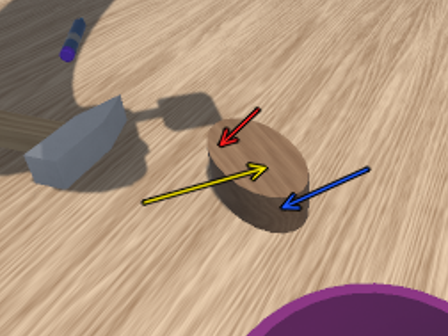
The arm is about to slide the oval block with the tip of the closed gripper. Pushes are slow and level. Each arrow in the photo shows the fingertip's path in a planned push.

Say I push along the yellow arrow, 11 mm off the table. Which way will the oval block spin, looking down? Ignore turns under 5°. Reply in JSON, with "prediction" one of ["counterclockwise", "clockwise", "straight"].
{"prediction": "clockwise"}
